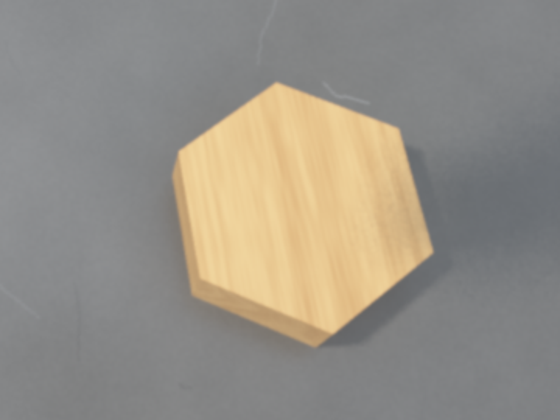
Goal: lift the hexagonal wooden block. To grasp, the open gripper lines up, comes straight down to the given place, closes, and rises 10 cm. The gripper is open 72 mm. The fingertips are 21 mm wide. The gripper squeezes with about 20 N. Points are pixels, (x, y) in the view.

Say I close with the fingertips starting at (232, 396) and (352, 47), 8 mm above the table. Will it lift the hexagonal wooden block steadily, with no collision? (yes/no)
yes
